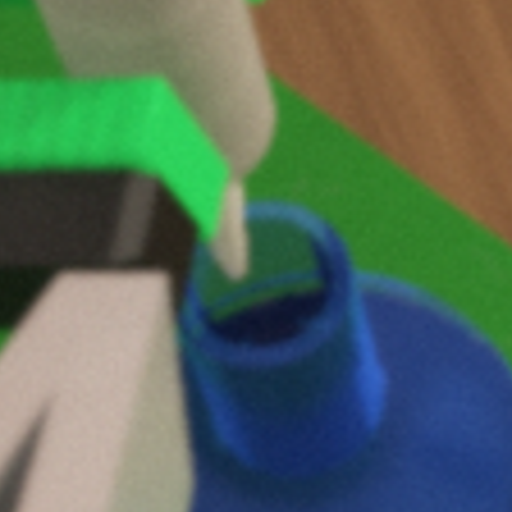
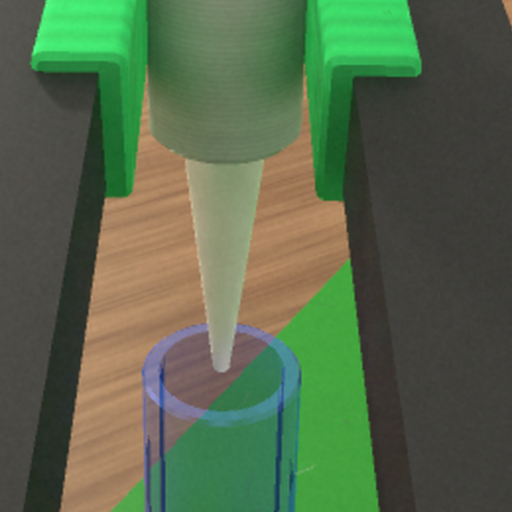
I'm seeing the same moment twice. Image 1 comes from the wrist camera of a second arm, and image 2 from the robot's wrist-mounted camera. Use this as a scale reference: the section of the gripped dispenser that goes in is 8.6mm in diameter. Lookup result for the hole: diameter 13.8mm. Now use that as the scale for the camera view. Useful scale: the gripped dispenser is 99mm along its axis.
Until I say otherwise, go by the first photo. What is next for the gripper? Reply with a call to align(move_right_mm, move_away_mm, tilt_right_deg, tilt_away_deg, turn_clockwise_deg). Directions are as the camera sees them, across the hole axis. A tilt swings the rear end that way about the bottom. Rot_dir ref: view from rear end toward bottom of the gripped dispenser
align(1.8, -1.0, 0, 0, 0)
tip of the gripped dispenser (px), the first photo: (236, 269)
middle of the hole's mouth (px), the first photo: (260, 281)
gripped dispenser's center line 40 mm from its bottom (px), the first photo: (162, 55)
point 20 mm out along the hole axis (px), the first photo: (229, 184)
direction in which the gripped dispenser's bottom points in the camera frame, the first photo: [0.02, 0.45, 0.89]
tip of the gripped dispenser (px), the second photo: (221, 366)
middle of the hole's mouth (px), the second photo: (221, 368)
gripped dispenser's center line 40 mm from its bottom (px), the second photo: (226, 20)
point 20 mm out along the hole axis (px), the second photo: (224, 210)
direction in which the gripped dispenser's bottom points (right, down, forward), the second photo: [-0.01, 0.93, 0.37]
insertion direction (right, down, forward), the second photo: [-0.01, 0.93, 0.37]
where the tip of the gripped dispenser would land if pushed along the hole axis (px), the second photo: (220, 381)
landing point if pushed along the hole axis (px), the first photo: (239, 278)
